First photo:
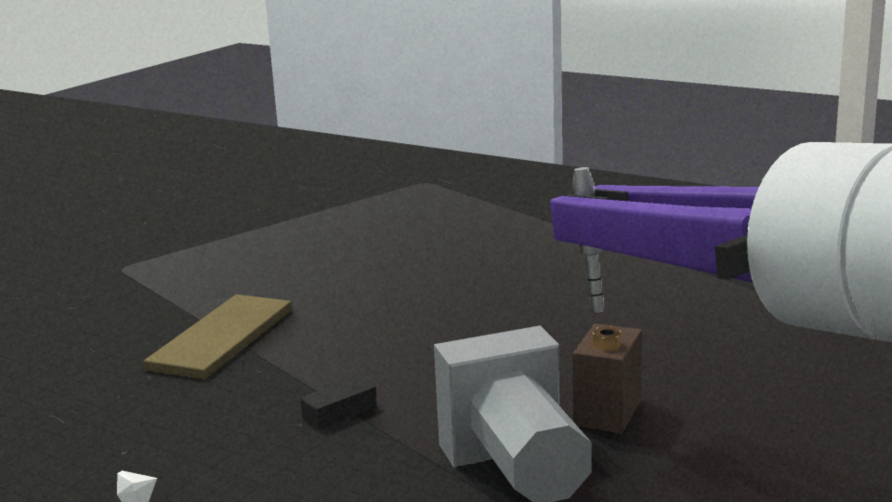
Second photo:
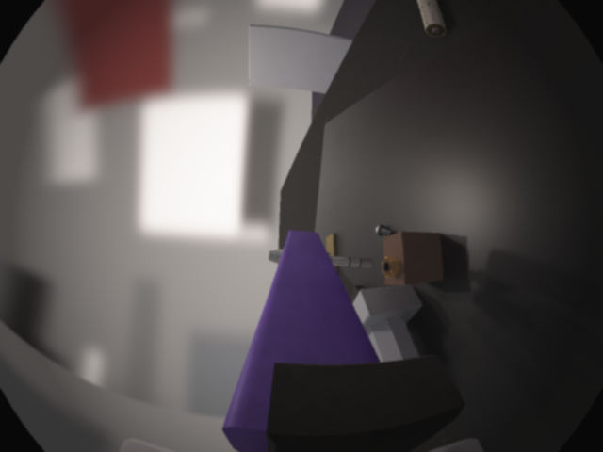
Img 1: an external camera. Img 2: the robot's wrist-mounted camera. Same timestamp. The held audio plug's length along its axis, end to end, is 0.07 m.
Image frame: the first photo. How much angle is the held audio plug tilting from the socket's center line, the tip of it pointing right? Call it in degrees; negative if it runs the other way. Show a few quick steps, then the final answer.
Tip at [598, 312]
50 mm back along its center line: [586, 209]
If it were straight, that would be at [598, 212]
The difference has a component of 12.6 px left
At about 2.18 px/mm, that's 12.6 / 2.18 = 5.8 mm
Its rear end leans asin(5.8 / 50) = 7° that way, so its tip points right
Answer: 7

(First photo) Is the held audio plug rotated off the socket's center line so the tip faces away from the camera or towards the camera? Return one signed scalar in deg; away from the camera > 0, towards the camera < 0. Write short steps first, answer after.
If it were straight, the held audio plug would be seen about 66° from end-on
It's seen about 74° from end-on
Its rear end leans 74 - 66 = 8° away from the camera, so its tip points towards the camera
Answer: -8

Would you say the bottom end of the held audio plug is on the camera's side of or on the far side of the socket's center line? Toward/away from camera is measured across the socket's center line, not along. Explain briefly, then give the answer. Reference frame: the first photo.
The first photo: tip at [598, 312], socket at [606, 332]
The second photo: tip at [372, 263], socket at [386, 267]
Let g be the gap along the axis, d the offset away from the first photo's camera, and s the offset to the right in the first photo
s ≈ -3.9 mm
In the first photo it looks 9.2 mm out along the axis: 0.91 g + 0.42 d = 9.2
In the second photo it looks -3.0 mm across the axis (down is positive): -0.95 d - 0.31 s = -3.0
Solving: g = 8.1 mm, d = 4.4 mm
Answer: far side
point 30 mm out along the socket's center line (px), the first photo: [607, 273]
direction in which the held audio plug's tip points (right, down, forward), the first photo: [0.14, 0.97, 0.22]
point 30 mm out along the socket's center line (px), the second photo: [346, 268]
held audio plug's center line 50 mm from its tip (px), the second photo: [299, 258]
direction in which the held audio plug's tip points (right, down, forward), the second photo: [1.00, 0.09, 0.03]
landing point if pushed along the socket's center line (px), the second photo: [382, 263]
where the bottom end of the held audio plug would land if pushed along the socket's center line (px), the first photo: [598, 328]
